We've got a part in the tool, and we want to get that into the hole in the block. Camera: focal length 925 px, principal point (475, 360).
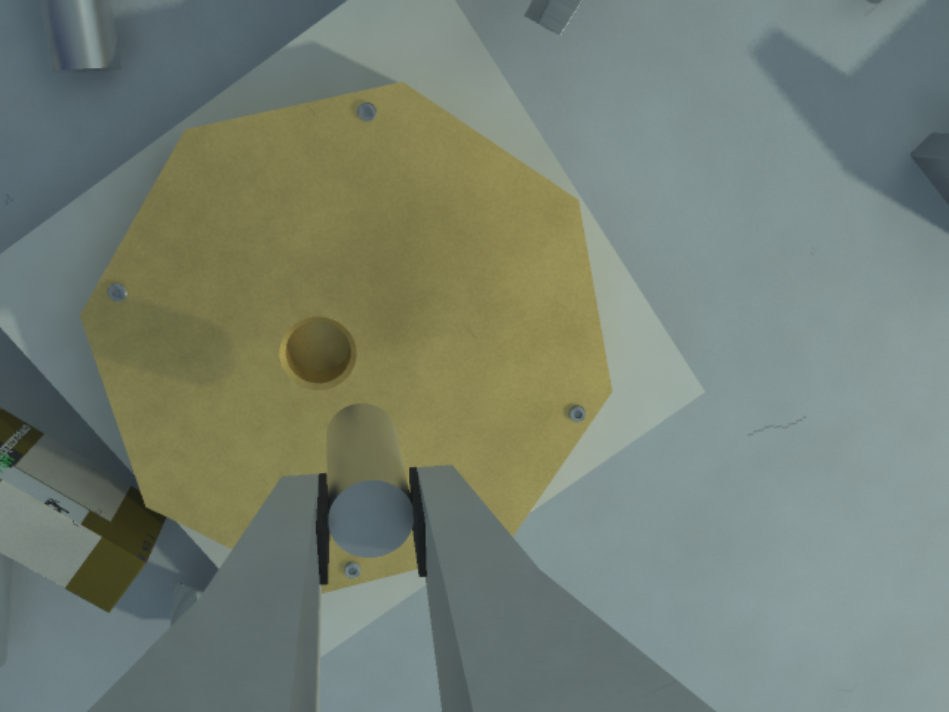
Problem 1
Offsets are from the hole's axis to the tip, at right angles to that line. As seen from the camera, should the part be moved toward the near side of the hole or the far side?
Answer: near
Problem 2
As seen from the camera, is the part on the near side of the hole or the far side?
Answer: far
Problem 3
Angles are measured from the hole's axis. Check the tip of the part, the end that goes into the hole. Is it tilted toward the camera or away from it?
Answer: Toward the camera
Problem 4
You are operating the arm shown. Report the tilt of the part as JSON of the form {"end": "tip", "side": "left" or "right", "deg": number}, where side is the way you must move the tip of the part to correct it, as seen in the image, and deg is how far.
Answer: {"end": "tip", "side": "right", "deg": 2}
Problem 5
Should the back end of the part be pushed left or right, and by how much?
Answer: Left, 2°
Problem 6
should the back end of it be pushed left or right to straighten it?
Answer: left
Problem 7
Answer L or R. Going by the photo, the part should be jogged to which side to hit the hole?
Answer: L
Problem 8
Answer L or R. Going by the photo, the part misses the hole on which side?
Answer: R
